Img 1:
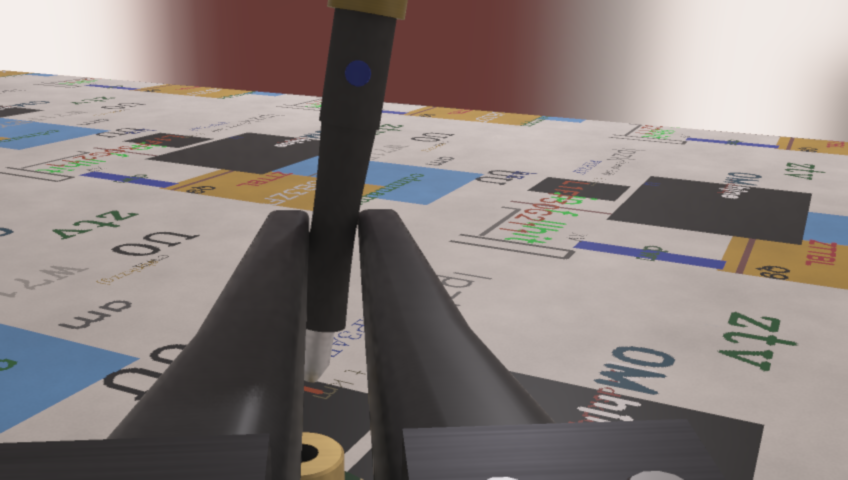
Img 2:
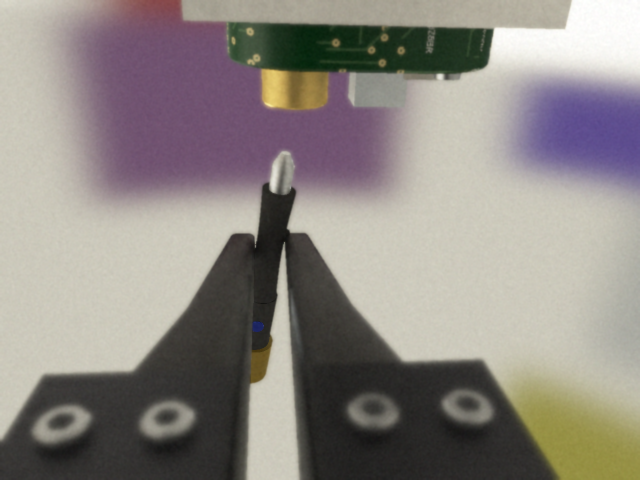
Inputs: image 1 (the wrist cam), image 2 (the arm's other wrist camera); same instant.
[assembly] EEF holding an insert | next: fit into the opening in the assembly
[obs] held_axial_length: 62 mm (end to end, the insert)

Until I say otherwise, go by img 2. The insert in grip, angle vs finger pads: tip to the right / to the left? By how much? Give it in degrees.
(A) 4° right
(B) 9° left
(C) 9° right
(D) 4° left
C
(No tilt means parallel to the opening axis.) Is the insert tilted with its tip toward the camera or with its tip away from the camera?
It's tilted 4° with its tip toward the camera.
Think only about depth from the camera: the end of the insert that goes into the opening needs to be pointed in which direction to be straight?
Away from the camera
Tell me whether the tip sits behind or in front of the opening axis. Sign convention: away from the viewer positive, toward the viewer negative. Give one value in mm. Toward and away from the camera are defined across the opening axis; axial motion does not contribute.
2
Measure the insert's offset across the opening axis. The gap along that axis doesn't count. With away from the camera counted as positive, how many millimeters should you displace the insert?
-2 mm
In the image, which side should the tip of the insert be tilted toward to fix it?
Left
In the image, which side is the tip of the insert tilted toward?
Right
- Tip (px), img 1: [310, 379]
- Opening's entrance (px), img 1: [300, 453]
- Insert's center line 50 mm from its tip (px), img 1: [365, 18]
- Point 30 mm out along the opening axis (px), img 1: [294, 252]
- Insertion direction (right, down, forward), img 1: [-0.01, 0.96, 0.29]
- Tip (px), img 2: [285, 152]
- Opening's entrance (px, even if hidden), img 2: [294, 102]
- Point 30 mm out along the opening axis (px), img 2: [293, 240]
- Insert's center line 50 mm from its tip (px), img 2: [253, 336]
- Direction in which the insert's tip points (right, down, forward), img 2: [0.20, -0.83, -0.52]
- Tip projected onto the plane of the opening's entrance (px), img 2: [286, 99]
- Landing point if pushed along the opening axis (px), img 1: [312, 446]
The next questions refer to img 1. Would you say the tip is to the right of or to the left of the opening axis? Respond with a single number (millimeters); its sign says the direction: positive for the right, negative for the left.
2
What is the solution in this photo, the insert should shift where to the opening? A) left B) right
A
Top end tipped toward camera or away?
away
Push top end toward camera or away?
toward
